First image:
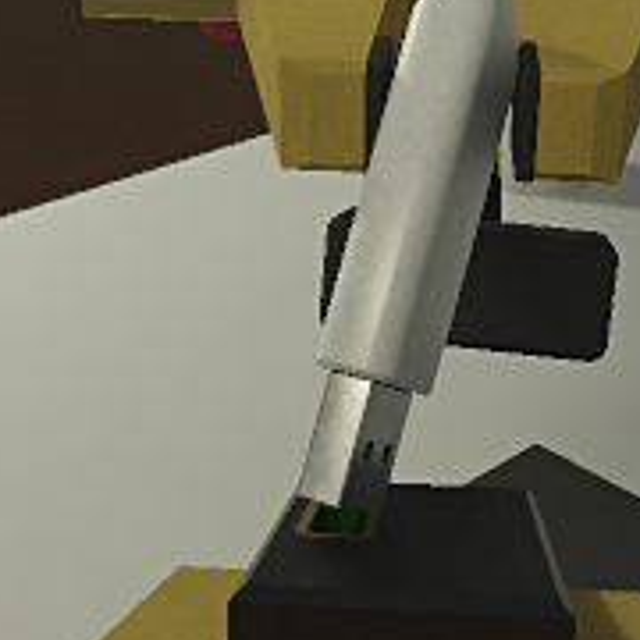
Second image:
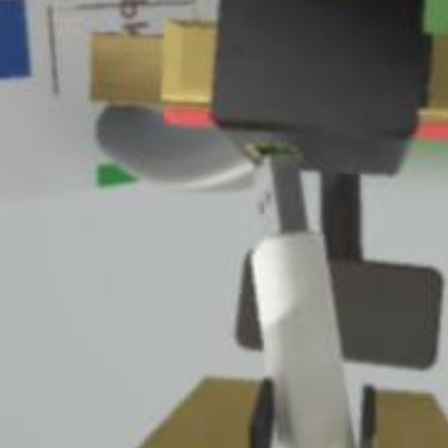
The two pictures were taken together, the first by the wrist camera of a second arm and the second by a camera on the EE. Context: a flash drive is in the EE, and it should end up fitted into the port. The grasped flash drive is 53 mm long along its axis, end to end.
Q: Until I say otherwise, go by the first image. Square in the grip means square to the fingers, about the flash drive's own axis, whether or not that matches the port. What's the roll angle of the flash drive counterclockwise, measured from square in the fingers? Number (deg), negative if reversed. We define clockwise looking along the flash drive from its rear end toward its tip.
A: -17
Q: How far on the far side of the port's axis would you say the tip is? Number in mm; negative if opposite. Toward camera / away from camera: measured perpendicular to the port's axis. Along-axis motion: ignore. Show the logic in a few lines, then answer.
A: The first image: tip at (340, 503), port at (340, 518)
The second image: tip at (274, 165), port at (273, 151)
Let g be the gap along the axis, d the offset away from the first image's camera, and s the offset to the right in the first image
s ≈ -0.1 mm
In the first image it looks 1.4 mm out along the axis: 0.97 g + 0.23 d = 1.4
In the second image it looks 2.0 mm out along the axis: 0.99 g - 0.13 d - 0.02 s = 2.0
Solving: g = 1.8 mm, d = -1.6 mm
Final answer: -1.6
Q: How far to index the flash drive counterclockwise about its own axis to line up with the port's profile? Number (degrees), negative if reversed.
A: +18
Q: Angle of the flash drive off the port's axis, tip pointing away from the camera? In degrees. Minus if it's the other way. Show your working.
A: If it were straight, the flash drive would be seen about 77° from end-on
It's seen about 85° from end-on
Its rear end leans 85 - 77 = 8° away from the camera, so its tip points toward the camera
Final answer: -8
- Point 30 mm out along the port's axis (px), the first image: (352, 204)
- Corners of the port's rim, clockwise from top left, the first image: (320, 502), (371, 505), (363, 535), (305, 532)
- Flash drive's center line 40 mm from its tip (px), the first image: (451, 101)
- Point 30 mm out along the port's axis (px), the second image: (259, 355)
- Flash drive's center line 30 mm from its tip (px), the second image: (303, 366)
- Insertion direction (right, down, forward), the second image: [0.07, -0.99, 0.10]
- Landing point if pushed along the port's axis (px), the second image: (275, 153)
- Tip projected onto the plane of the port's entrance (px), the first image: (339, 522)
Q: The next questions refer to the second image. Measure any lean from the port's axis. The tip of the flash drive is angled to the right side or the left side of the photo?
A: It is angled to the left side.
